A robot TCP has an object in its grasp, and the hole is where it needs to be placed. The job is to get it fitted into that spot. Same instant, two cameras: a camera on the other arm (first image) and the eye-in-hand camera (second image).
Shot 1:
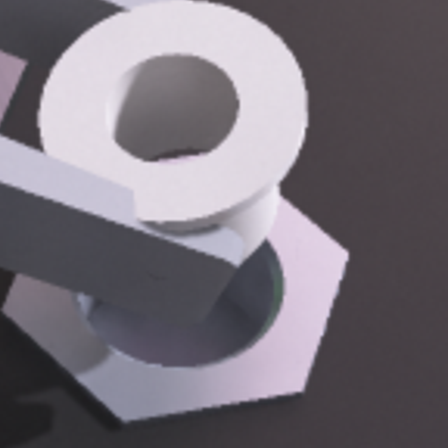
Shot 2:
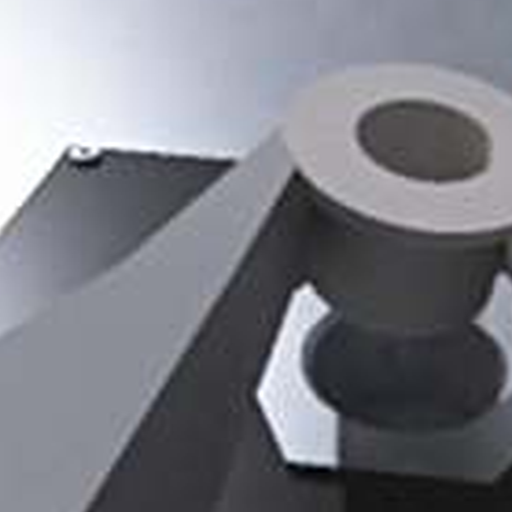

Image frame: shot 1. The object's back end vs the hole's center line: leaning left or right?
left
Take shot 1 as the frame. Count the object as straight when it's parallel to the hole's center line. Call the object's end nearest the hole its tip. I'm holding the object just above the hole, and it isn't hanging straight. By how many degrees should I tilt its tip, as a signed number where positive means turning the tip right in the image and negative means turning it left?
-7°
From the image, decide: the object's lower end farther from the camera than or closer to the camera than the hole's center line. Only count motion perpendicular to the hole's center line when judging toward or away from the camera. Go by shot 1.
farther
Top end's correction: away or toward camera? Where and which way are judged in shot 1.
away
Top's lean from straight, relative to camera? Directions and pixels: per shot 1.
6° toward the camera.
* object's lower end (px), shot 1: [184, 201]
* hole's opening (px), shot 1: [176, 281]
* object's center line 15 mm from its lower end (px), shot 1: [174, 124]
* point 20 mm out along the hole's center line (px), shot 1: [185, 173]
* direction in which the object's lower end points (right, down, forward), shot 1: [0.12, 0.40, 0.91]
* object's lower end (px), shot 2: [399, 266]
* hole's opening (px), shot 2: [409, 356]
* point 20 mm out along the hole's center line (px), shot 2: [417, 215]
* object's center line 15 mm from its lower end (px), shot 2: [420, 162]
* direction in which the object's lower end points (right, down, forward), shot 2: [-0.17, 0.80, 0.58]
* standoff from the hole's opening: 13 mm
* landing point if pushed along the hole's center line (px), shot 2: [394, 355]
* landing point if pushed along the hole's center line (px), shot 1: [178, 270]
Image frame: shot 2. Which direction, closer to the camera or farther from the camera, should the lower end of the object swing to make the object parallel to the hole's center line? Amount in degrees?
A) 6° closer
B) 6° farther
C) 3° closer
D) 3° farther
A
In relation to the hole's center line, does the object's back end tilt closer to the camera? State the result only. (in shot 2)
yes
